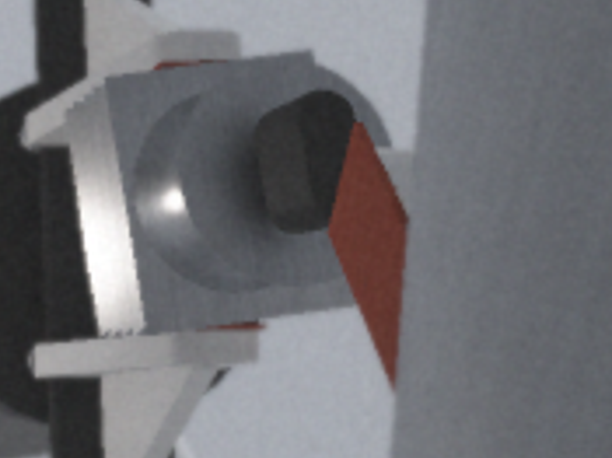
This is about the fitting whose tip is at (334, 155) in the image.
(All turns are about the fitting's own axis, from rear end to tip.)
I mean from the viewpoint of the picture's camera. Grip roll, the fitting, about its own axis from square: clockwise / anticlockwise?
Anticlockwise
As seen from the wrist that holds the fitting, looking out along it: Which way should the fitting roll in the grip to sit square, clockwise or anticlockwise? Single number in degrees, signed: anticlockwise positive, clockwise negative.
7
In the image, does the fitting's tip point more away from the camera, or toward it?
Toward
